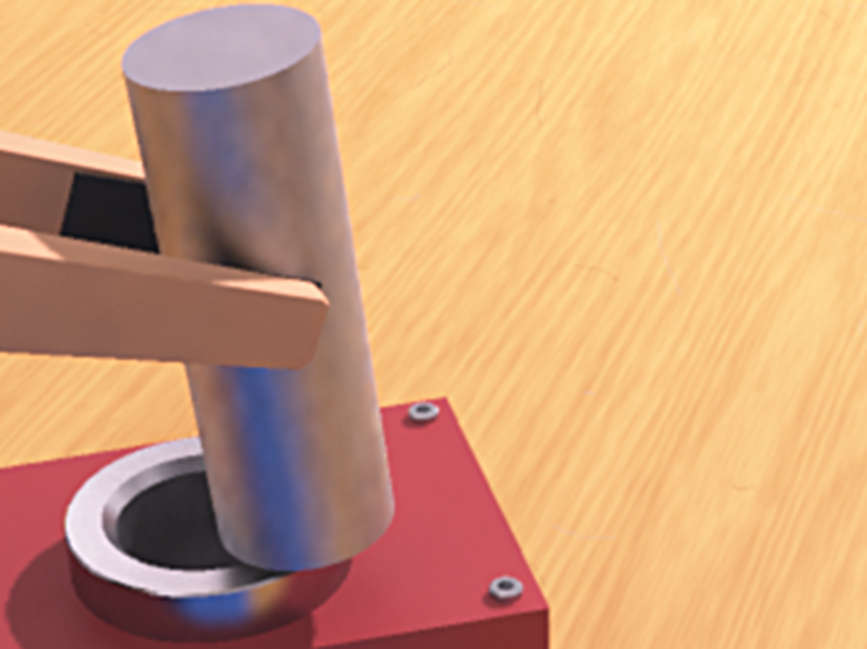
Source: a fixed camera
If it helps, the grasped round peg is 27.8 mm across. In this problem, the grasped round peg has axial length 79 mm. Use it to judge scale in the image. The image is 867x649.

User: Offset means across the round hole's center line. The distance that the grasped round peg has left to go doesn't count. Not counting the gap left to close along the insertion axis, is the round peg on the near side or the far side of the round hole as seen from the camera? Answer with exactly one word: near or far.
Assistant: near

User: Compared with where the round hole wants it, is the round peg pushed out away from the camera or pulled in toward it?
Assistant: Pulled in

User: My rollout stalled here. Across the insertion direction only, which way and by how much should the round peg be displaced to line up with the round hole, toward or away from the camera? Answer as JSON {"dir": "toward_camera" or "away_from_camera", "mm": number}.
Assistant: {"dir": "away_from_camera", "mm": 8.4}

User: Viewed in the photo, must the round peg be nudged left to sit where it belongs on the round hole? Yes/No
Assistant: Yes

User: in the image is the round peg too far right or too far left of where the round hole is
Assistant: too far right

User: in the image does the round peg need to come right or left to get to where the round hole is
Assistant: left

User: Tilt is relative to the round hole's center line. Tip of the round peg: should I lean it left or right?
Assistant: Left.

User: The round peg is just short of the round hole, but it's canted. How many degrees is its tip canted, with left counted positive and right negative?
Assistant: -5°

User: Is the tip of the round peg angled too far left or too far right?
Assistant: Too far right
